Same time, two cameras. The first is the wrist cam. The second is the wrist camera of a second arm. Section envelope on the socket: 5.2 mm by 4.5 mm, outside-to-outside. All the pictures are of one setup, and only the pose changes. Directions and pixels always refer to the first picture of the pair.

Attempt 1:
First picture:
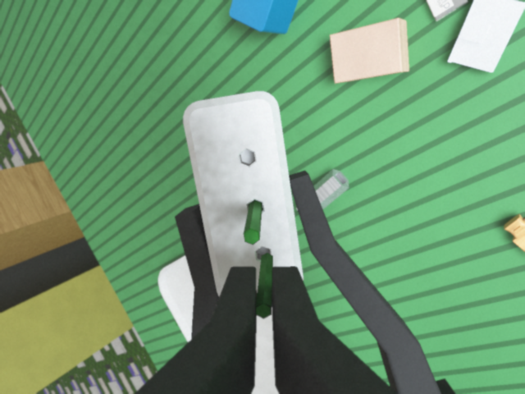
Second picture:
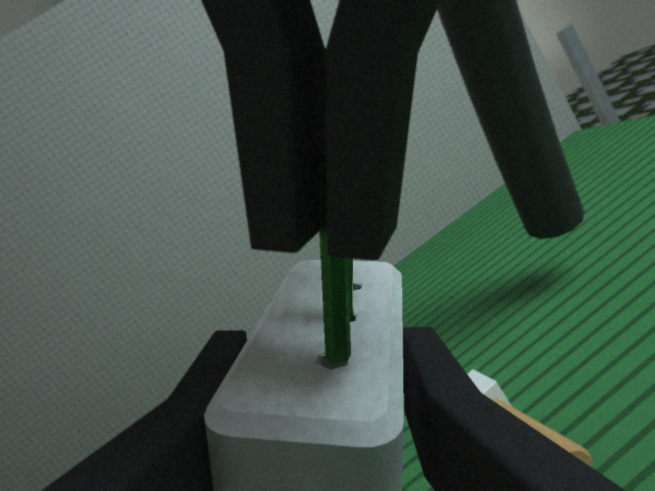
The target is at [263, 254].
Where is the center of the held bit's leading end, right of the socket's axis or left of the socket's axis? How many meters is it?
0.0012 m right
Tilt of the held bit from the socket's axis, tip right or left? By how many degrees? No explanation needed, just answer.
1.3° right
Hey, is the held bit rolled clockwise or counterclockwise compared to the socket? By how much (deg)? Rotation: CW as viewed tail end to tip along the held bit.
8.5° clockwise
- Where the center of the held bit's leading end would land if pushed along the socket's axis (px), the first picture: [267, 257]
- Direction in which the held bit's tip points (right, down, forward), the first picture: [0.04, -0.21, 0.98]

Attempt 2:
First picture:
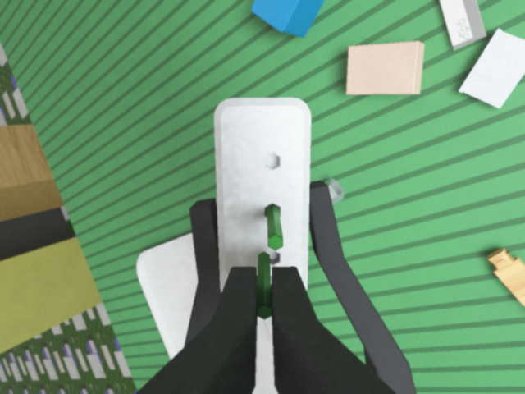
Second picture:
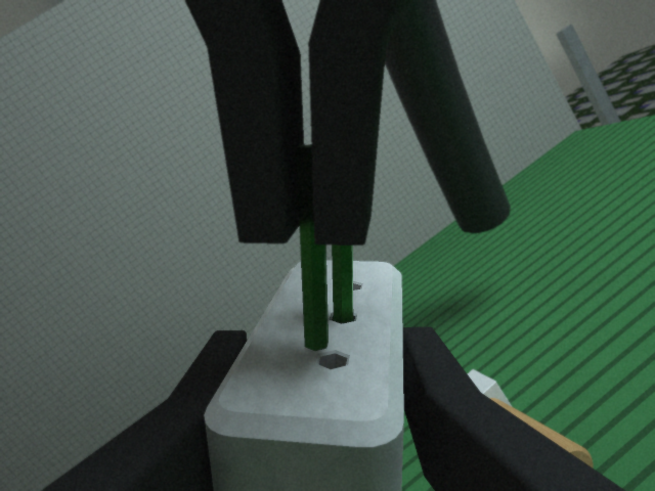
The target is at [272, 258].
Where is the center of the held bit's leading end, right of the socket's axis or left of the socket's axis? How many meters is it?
0.0028 m left
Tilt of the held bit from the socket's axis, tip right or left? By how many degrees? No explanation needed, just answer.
0.0°
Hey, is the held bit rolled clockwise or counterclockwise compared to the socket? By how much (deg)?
0.4° counterclockwise
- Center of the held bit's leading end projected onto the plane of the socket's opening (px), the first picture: [264, 255]
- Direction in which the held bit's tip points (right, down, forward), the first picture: [0.00, -0.23, 0.97]

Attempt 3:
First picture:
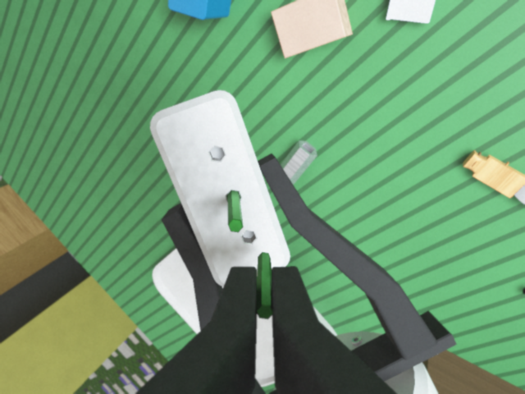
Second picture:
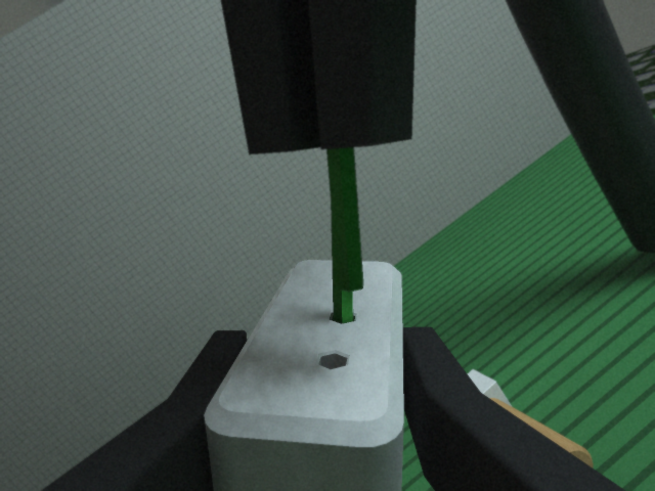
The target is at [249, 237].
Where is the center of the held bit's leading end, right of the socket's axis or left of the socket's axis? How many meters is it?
0.0037 m right
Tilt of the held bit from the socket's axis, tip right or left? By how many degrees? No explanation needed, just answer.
4.8° right
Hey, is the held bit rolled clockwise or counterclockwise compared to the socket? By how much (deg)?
1.4° counterclockwise
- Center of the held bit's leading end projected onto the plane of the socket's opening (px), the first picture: [260, 240]
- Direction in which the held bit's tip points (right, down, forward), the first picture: [0.00, -0.23, 0.97]

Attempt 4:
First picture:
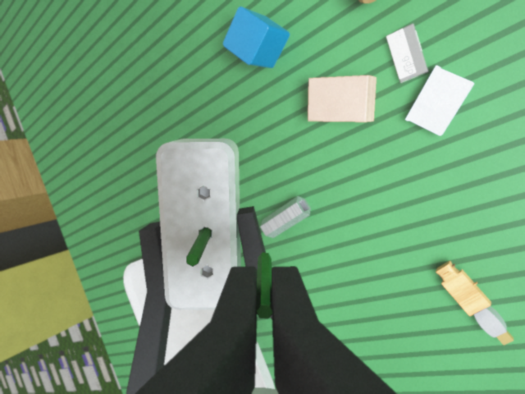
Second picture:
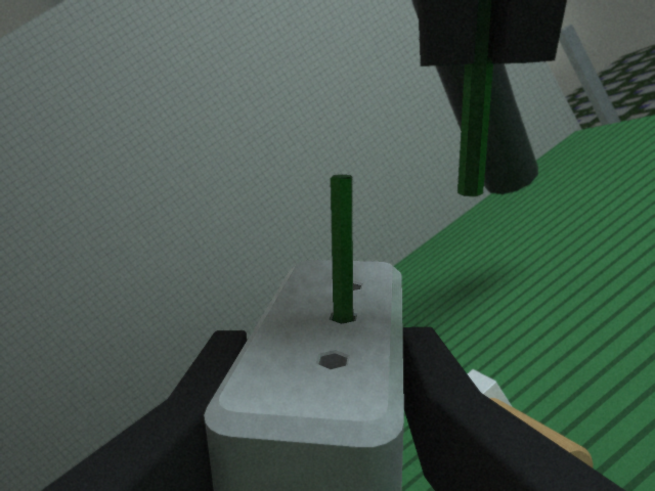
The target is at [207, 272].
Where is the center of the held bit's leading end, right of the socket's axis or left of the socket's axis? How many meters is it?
0.0186 m right
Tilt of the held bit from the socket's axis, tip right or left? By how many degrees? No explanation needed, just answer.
0.0°
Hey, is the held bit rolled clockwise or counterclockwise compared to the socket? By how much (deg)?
23.7° counterclockwise
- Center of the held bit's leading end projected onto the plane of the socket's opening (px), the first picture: [264, 234]
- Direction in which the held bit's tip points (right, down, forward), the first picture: [0.01, -0.23, 0.97]

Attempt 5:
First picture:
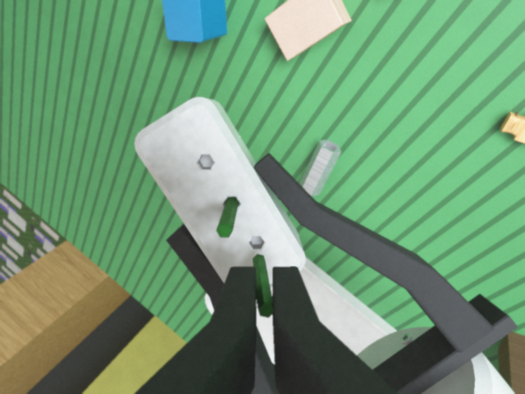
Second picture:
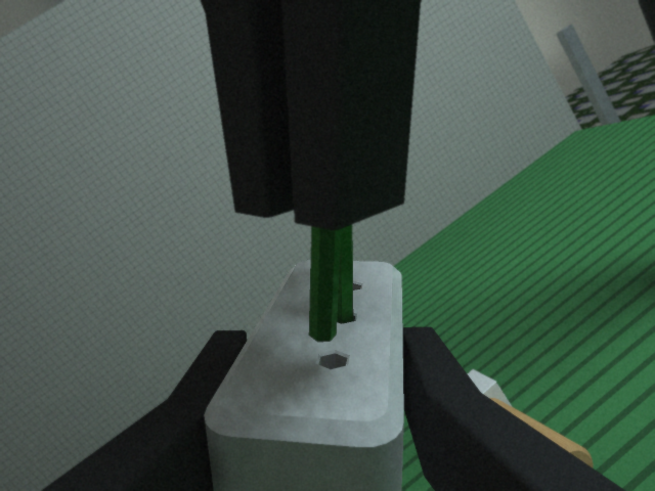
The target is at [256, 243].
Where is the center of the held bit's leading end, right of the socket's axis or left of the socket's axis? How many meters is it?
0.0007 m right
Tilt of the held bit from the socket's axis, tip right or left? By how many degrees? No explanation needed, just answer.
2.9° left
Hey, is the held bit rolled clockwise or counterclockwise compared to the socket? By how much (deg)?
16.2° clockwise
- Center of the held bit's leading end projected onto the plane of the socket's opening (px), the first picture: [258, 252]
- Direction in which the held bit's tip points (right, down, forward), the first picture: [-0.06, -0.20, 0.98]
